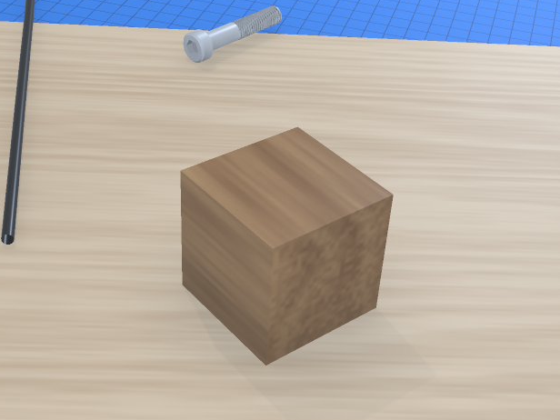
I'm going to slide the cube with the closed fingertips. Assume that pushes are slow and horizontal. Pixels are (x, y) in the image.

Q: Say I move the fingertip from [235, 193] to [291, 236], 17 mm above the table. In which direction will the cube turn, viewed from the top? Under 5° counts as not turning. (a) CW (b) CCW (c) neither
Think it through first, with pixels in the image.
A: In the image, it goes mostly right.
The center of mass is at [282, 241]. Projected to the push's height, it's at [281, 260].
The push's line passes above the center of mass.
Pushing right, above the center of mass, turns it clockwise.
Answer: a
